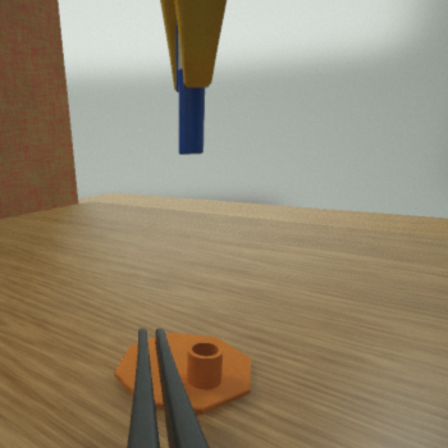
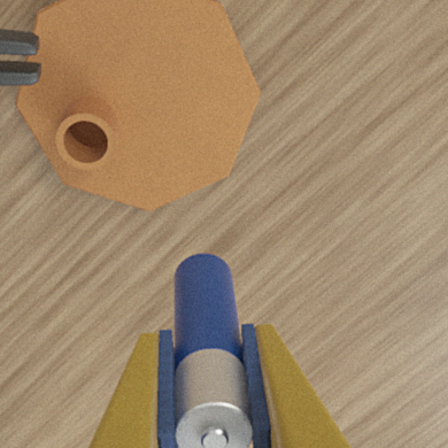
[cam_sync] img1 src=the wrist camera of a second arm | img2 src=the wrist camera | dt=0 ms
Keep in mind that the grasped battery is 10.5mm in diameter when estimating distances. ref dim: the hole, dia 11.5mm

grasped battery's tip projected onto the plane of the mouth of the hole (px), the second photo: [192, 135]

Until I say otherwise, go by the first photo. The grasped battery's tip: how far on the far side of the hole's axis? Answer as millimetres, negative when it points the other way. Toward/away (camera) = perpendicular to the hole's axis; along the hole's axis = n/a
26.9
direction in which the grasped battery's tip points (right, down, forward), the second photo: [-0.09, -0.51, 0.86]
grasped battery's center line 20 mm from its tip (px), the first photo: [191, 100]
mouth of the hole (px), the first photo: [205, 349]
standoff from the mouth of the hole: 78.8 mm
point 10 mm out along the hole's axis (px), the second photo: [82, 155]

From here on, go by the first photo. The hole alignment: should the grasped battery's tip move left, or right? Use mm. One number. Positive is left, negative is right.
-7.8

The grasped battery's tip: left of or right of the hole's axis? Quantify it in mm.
left, 7.8 mm

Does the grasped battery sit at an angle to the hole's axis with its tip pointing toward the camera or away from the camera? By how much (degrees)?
0°
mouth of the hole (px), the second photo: [85, 142]
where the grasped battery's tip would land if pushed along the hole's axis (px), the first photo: [188, 321]
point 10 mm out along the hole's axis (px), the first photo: [205, 328]
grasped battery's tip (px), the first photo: [191, 153]
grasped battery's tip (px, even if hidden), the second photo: [203, 278]

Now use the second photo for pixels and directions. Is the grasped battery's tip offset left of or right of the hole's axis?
right

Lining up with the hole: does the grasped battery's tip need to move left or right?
left
